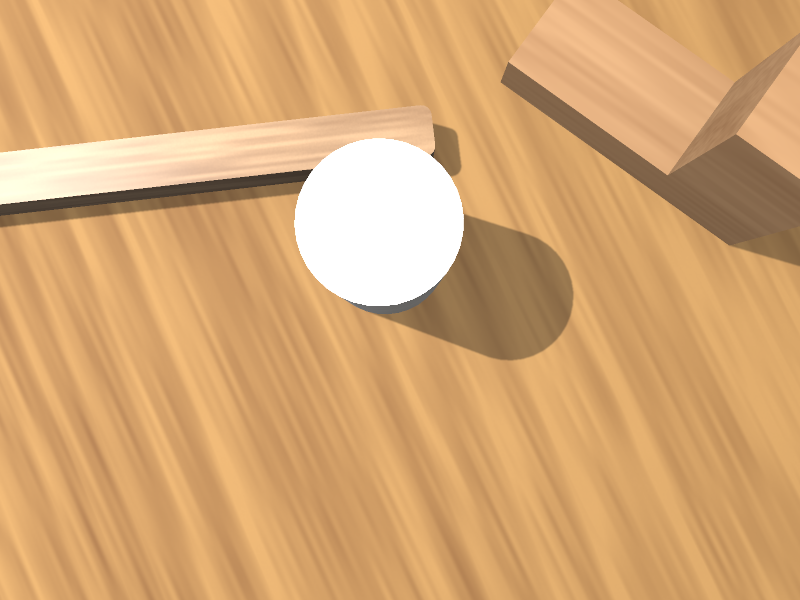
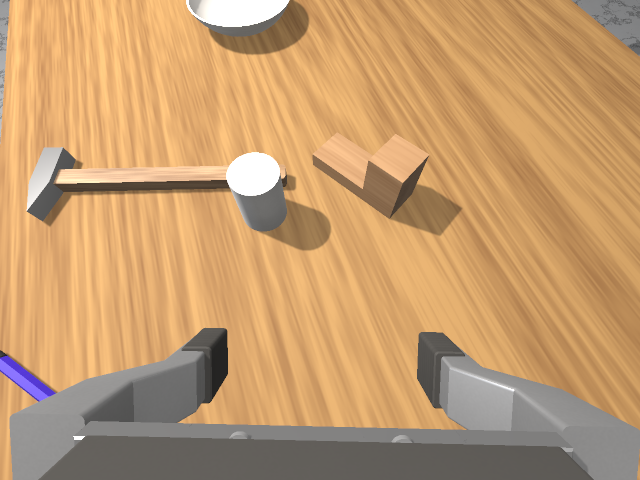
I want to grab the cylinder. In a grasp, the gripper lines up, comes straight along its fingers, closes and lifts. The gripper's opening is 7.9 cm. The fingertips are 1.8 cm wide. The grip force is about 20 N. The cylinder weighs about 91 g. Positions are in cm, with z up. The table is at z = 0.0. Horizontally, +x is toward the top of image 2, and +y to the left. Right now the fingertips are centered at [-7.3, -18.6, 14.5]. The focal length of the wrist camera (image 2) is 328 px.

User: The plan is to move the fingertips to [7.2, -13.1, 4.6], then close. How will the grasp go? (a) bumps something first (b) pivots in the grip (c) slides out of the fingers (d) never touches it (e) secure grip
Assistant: e
